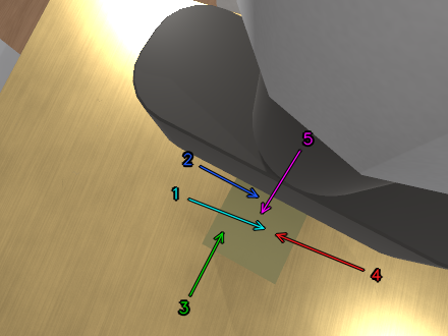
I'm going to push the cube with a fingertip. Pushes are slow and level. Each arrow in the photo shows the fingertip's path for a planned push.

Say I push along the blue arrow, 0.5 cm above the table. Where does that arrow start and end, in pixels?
From [200, 166] to [257, 196]

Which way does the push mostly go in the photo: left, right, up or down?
right

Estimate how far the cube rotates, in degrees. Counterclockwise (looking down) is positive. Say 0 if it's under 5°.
-33
